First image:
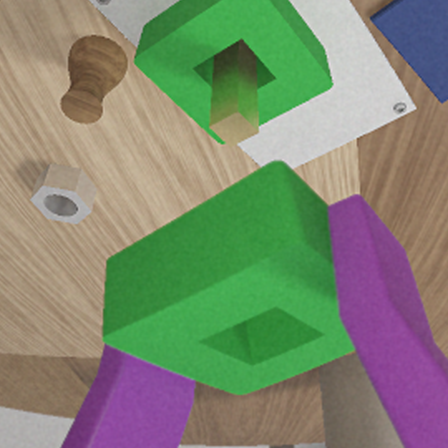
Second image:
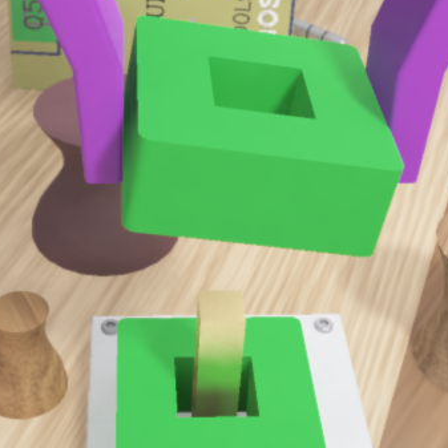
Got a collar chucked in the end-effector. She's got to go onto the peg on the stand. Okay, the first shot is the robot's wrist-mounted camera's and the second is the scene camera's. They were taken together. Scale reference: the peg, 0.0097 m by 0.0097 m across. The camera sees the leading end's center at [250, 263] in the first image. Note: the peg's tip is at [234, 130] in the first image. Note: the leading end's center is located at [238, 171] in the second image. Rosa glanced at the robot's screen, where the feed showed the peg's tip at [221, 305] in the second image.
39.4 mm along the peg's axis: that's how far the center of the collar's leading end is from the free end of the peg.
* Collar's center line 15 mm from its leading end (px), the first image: [260, 321]
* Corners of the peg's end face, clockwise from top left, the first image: [209, 127], [238, 111], [259, 132], [230, 147]
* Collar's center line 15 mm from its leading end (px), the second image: [255, 106]
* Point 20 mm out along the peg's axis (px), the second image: [226, 234]
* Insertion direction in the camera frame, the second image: [-0.04, 0.84, 0.54]
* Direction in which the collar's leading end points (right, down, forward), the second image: [-0.18, 0.84, 0.52]
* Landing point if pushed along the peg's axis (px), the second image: [227, 320]
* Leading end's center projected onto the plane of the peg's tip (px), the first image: [247, 138]
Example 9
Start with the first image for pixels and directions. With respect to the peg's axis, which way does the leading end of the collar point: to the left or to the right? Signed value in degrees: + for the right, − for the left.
-6.4
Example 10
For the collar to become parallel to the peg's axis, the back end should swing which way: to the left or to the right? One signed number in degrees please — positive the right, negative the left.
-6.4
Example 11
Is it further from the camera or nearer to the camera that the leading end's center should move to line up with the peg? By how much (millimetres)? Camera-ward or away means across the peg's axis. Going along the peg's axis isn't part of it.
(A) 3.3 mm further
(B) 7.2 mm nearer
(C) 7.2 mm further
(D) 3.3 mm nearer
D
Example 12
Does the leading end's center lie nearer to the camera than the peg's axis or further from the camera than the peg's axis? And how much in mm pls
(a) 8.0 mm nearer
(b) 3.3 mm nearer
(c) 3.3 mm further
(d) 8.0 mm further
c
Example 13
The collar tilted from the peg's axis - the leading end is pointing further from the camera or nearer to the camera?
Further
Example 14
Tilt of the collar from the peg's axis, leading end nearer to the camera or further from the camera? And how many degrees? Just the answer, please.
Further, 5.2°
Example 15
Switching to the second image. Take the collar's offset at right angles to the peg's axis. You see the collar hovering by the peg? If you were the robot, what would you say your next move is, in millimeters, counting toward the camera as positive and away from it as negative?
-4.6 mm
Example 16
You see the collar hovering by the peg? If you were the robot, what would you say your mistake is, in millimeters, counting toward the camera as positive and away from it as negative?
+4.6 mm
